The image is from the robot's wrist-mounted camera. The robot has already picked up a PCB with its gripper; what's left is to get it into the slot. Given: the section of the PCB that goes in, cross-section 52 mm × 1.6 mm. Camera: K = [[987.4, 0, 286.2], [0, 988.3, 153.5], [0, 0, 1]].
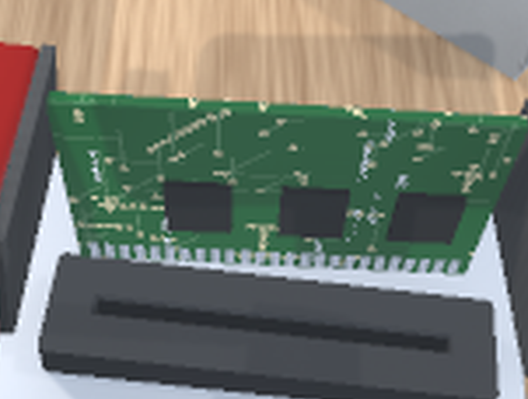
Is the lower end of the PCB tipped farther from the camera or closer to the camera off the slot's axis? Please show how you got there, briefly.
If it were straight, the PCB would be seen about 31° from end-on
It's seen about 29° from end-on
Its top leans 31 - 29 = 2° closer to the camera, so its lower end points farther from the camera
Answer: farther

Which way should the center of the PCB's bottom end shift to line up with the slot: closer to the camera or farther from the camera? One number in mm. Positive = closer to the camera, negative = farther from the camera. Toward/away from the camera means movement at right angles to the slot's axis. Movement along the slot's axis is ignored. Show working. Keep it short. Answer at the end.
Lower end at (274, 261), slot at (274, 324)
Gap along the axis ≈ 15.8 mm
Pushed straight in, it lands at (264, 316)
Its miss has a component of 6.4 px farther from the camera
Scale that way ≈ 6.04 px/mm
Offset = 6.4 / 6.04 = 1.1 mm
Answer: 1.1

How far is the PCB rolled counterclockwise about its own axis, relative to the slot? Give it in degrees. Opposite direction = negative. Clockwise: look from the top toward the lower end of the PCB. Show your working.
Across its lower end, its midline runs from (86, 252) to (459, 270)
Matched to the slot, that would run from (88, 243) to (460, 278)
So it's rolled about 3° counterclockwise
Answer: 3

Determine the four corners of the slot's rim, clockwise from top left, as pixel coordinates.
(97, 297), (449, 336), (450, 351), (94, 311)

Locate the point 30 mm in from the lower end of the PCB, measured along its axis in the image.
(287, 131)

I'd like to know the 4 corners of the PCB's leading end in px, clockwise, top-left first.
(87, 247), (459, 264), (459, 275), (85, 257)

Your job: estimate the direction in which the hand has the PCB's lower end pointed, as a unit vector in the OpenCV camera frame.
[-0.06, 0.57, 0.82]

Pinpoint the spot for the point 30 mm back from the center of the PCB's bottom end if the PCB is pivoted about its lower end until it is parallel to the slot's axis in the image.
(298, 123)
